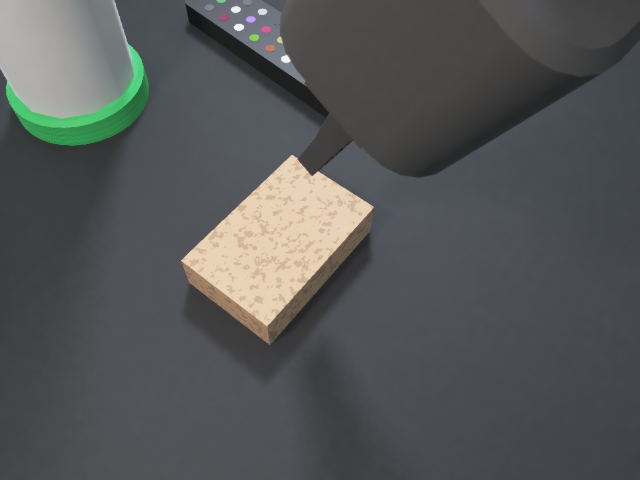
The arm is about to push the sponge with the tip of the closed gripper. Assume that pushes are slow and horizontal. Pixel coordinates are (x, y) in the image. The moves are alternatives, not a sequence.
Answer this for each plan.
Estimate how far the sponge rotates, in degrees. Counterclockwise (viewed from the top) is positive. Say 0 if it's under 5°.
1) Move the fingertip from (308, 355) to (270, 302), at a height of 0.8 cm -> -12
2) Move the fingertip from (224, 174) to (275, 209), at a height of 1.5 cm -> -11
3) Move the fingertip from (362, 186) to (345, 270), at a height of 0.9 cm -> -39
